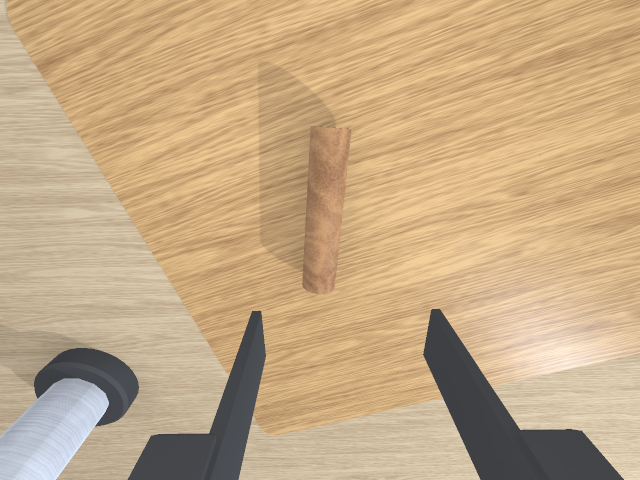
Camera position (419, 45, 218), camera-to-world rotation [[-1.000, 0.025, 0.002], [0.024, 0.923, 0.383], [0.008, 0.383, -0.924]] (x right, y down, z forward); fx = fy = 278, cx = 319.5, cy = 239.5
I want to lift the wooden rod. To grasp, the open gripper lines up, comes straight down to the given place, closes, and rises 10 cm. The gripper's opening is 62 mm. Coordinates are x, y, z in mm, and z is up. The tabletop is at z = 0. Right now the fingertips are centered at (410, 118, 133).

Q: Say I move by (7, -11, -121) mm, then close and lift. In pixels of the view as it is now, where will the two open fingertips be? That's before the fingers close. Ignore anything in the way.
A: (281, 213) and (362, 213)

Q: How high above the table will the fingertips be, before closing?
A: 13 mm

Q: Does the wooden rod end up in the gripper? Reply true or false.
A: true
